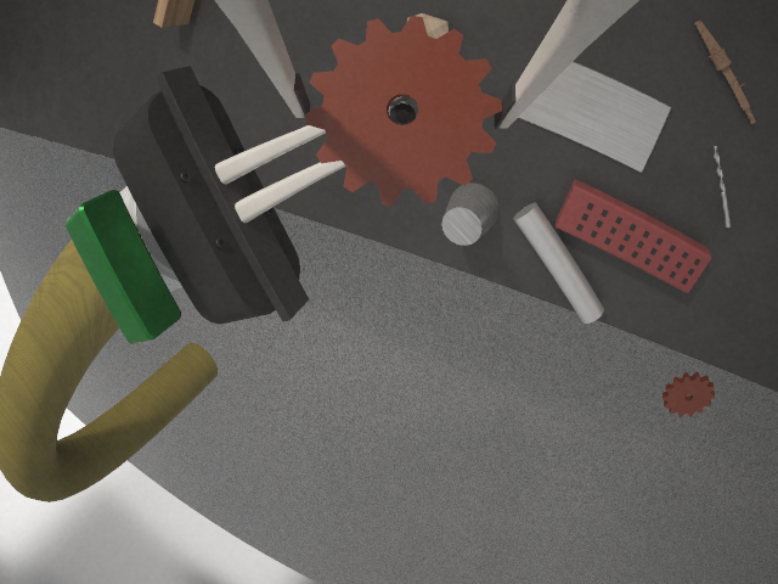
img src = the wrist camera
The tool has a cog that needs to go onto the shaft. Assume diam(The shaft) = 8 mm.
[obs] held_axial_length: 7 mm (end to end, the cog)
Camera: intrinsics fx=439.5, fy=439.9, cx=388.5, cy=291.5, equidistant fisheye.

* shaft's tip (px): (402, 116)
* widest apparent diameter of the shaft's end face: 14 px
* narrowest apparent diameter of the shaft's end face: 14 px
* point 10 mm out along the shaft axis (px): (403, 118)
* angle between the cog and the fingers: 21°
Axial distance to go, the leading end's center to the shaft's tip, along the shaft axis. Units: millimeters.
Hard to tell when looking along the axis: roughly 0 to 13 mm. A look from the side would settle it.
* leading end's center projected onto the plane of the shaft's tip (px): (403, 110)
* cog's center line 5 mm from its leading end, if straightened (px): (404, 111)
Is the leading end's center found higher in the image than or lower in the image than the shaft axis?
higher
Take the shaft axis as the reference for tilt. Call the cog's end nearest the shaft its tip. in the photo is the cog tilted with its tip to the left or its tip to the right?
right
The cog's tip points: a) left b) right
b
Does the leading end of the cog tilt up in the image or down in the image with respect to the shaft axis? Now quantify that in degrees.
5° down
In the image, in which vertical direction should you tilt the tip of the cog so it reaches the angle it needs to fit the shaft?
Up
